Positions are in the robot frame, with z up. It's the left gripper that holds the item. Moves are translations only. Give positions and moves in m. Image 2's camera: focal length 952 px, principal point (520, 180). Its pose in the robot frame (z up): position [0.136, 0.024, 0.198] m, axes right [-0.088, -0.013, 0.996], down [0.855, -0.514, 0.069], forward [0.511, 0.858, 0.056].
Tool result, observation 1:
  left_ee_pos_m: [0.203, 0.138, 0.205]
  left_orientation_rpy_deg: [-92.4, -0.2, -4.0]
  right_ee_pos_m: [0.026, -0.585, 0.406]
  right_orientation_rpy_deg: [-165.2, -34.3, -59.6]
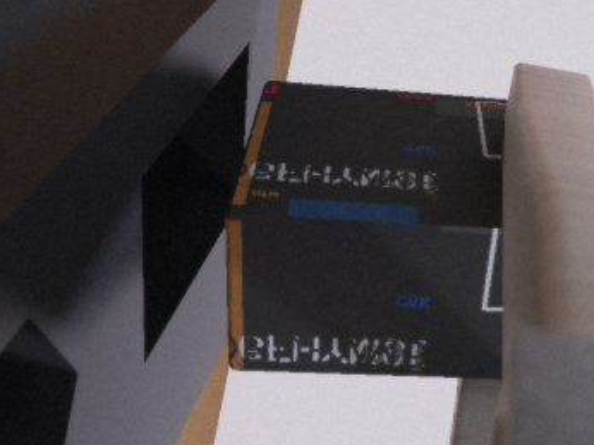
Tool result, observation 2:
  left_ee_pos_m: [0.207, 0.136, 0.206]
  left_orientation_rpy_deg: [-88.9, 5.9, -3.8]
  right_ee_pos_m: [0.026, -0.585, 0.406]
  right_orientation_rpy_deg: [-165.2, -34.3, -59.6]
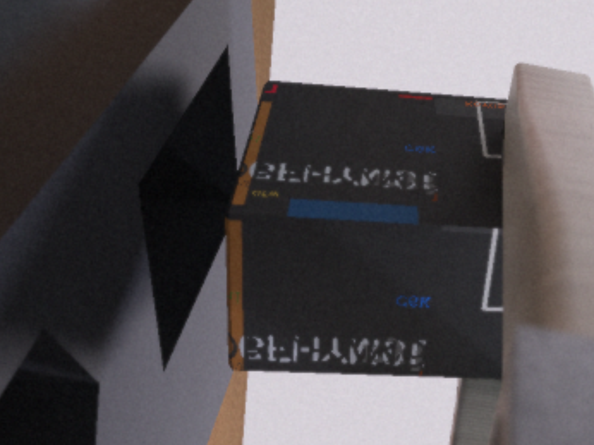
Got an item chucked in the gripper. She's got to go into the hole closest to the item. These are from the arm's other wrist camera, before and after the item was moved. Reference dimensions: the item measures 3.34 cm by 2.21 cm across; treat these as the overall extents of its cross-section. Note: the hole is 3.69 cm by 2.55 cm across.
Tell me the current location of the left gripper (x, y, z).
[0.207, 0.136, 0.206]
